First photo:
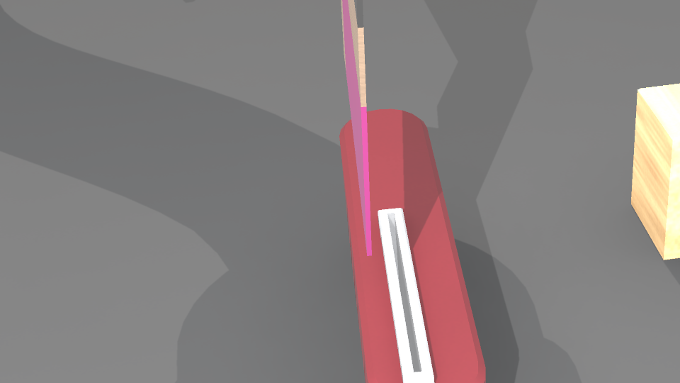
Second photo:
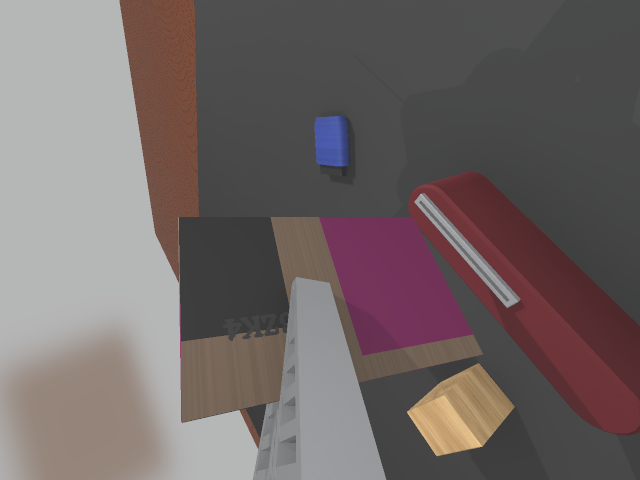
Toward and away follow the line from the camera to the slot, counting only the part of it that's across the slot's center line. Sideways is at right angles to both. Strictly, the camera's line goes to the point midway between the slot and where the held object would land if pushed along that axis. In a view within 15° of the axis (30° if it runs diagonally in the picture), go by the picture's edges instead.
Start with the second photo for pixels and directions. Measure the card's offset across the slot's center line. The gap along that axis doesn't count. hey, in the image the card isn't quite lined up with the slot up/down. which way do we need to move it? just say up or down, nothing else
up
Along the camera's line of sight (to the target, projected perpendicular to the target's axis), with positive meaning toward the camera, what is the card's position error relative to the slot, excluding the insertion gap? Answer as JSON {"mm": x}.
{"mm": 8.0}
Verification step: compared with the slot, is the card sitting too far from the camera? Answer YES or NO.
NO
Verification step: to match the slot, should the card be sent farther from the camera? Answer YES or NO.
YES
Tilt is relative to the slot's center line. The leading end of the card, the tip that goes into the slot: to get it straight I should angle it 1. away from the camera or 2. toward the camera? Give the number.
1
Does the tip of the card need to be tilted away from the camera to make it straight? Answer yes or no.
yes
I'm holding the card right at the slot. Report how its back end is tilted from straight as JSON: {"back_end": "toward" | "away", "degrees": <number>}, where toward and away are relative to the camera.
{"back_end": "away", "degrees": 4}
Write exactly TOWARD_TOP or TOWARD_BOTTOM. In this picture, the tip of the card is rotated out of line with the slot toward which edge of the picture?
TOWARD_BOTTOM
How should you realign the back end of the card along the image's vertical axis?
Tilt it down
